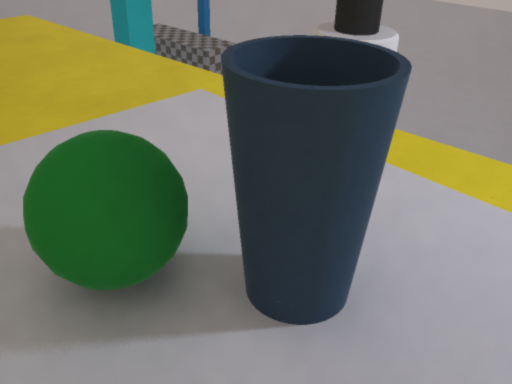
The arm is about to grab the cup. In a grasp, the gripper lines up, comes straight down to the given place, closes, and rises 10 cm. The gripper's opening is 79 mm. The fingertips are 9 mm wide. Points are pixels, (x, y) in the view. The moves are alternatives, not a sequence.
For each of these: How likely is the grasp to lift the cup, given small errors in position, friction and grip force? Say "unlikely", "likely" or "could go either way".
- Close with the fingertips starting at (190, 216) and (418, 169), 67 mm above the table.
unlikely
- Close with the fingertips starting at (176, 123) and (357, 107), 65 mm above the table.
unlikely
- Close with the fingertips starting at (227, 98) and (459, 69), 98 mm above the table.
could go either way
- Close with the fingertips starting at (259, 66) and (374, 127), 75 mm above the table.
unlikely
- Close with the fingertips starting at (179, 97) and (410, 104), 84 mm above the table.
likely
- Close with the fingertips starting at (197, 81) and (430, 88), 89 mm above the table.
likely
